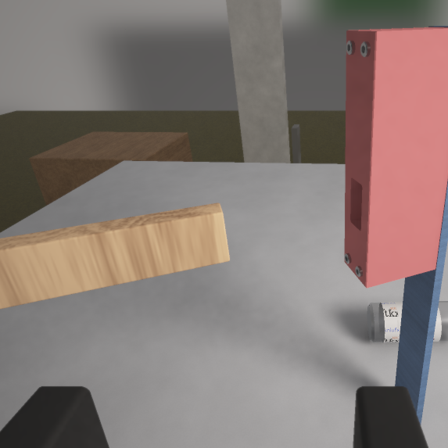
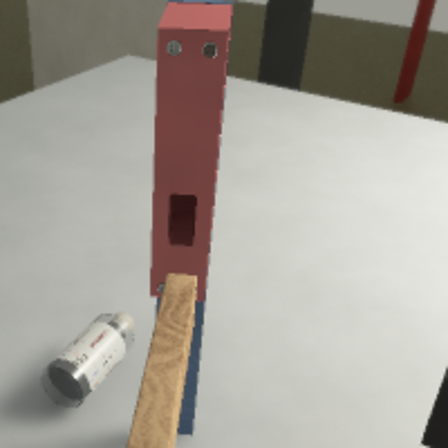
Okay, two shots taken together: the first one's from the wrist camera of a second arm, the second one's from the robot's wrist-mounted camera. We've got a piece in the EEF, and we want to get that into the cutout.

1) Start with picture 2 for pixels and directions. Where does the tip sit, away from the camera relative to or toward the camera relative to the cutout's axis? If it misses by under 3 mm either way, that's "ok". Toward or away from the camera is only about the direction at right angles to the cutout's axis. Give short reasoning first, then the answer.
Picture 2: tip at [180, 301], cutout at [181, 220]
Picture 1: tip at [224, 231], cutout at [356, 204]
Let g be the gap along the axis, d the offset away from picture 2's camera, and s the offset to the right in picture 2
s ≈ 3.7 mm
In picture 2 it looks 23.9 mm out along the axis: 0.47 g + 0.88 d - 0.01 s = 23.9
In picture 1 it looks 47.9 mm out along the axis: 0.91 g + 0.22 d - 0.35 s = 47.9
Solving: g = 54.5 mm, d = -1.9 mm
Answer: ok

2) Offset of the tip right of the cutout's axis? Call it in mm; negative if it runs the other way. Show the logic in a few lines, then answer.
Tip at [180, 301], cutout at [181, 220]
Gap along the axis ≈ 54.4 mm
Pushed straight in, it lands at [192, 218]
Its miss has a component of 10.0 px right
Scale that way ≈ 2.71 px/mm
Offset = 10.0 / 2.71 = 3.7 mm
Answer: 3.7

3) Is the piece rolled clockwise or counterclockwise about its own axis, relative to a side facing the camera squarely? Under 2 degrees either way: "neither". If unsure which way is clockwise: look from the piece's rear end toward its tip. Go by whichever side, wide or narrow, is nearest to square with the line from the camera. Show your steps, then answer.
Across its tip, its midline runs from [166, 300] to [193, 302]
Square to the camera, that would run from [166, 299] to [193, 304]
So it's rolled about 6° counterclockwise
Answer: counterclockwise

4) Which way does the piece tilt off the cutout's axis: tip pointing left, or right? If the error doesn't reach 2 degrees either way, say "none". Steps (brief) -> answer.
Tip at [180, 301]
50 mm back along its center line: [158, 415]
If it were straight, that would be at [163, 415]
The difference has a component of 5.3 px left
At about 4.05 px/mm, that's 5.3 / 4.05 = 1.3 mm
Its rear end leans asin(1.3 / 50) = 1° that way, so its tip points right
Answer: none
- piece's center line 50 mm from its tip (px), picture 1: [67, 261]
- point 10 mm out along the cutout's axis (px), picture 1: [333, 208]
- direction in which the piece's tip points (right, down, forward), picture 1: [0.94, -0.17, 0.30]
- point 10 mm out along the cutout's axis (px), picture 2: [179, 233]
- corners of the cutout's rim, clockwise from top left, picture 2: [169, 193], [197, 195], [193, 246], [167, 244]
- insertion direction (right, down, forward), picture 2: [0.13, -0.63, 0.77]
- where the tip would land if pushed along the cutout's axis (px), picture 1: [360, 205]

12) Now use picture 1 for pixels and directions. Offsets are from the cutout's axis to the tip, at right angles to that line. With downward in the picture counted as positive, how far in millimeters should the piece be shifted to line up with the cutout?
-0.6 mm
